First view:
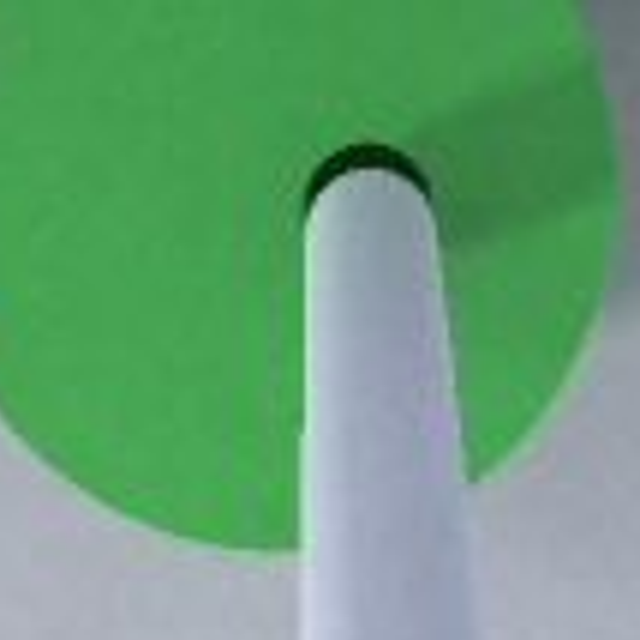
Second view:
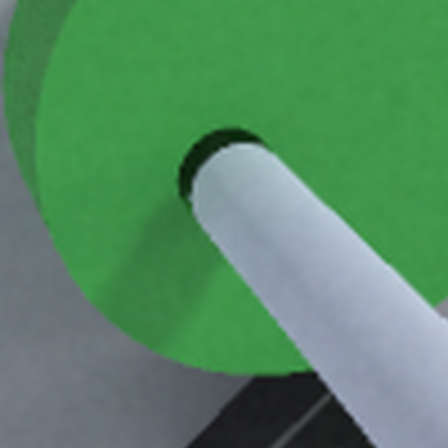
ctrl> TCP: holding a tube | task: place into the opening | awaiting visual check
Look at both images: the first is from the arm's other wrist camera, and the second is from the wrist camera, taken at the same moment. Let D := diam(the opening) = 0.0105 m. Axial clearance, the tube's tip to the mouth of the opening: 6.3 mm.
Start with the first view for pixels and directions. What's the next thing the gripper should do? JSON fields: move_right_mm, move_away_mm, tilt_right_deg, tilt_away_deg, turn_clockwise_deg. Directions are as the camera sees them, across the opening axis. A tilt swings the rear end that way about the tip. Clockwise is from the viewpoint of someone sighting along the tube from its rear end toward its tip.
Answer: {"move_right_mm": 0.0, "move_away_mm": 0.0, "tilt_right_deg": 1, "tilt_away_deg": 0, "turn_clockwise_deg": 0}
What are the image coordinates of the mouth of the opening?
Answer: (368, 215)
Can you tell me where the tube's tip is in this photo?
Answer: (371, 240)
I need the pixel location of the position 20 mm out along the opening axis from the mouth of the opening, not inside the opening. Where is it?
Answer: (376, 300)
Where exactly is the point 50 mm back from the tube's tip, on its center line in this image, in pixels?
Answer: (384, 491)
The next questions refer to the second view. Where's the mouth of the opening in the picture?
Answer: (226, 177)
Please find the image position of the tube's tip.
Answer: (238, 192)
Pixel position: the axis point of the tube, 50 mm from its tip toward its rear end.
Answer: (374, 342)
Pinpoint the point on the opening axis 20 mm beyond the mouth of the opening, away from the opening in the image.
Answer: (267, 226)
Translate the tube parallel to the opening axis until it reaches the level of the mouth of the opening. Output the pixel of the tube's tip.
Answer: (226, 177)
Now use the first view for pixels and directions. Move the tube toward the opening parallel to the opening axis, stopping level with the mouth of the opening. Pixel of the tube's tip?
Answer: (369, 214)
